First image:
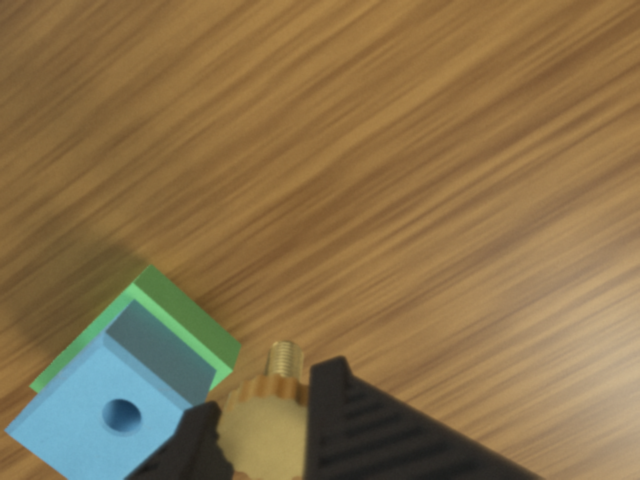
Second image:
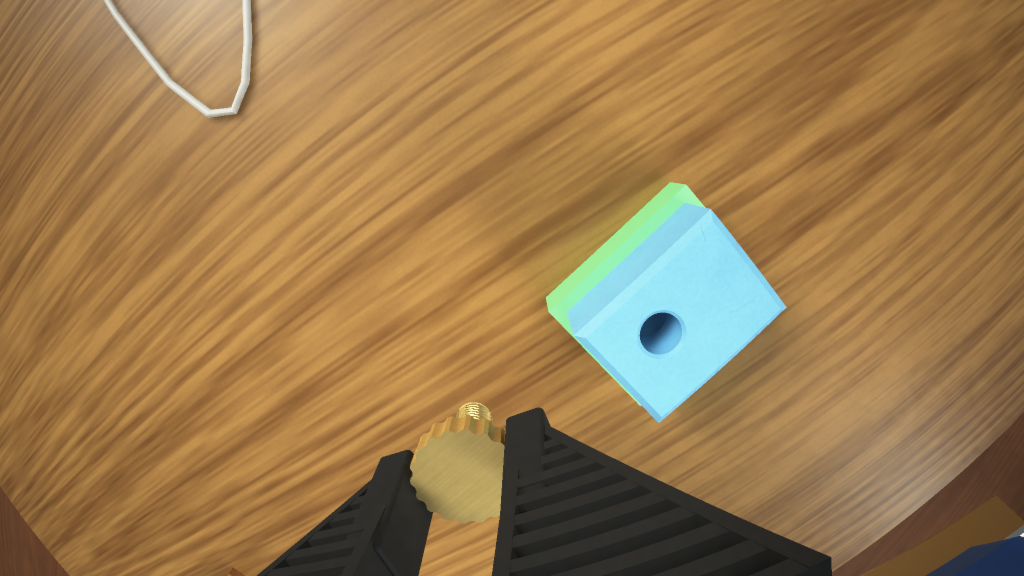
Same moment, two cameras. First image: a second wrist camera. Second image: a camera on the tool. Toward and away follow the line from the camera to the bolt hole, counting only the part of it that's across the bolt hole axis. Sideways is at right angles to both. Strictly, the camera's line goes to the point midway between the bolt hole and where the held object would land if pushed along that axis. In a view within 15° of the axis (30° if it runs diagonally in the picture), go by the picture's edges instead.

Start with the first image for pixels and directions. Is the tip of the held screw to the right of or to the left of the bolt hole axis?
right

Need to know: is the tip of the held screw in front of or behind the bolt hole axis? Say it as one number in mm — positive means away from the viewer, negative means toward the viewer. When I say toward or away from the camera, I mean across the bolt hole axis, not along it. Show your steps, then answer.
The first image: leading end at [286, 354], bolt hole at [120, 417]
The second image: leading end at [474, 417], bolt hole at [661, 334]
Let g be the gap along the axis, d the offset away from the first image's camera, and s the offset to the right in the first image
s ≈ 29.3 mm
In the first image it looks -26.7 mm out along the axis: 0.67 g + 0.73 d - 0.12 s = -26.7
In the second image it looks -42.4 mm across the axis (right is positive): 0.9 d - 0.43 s = -42.4
Solving: g = 1.5 mm, d = -33.1 mm
=> -33.1

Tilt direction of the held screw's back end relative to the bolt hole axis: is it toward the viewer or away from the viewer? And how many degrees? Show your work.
If it were straight, the held screw would be seen about 31° from end-on
It's seen about 34° from end-on
Its back end leans 34 - 31 = 3° away from the viewer, so its leading end points toward the viewer
=> away, 3°
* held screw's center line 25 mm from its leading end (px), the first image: [272, 433]
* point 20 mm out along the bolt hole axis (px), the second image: [689, 369]
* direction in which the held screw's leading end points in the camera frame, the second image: [-0.01, -0.17, 0.98]
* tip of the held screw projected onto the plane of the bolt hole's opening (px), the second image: [474, 415]
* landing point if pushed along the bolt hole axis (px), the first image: [286, 351]

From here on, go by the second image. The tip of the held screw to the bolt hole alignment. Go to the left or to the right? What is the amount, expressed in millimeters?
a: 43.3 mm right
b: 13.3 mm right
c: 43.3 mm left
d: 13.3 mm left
a

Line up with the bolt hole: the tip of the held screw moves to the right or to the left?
right
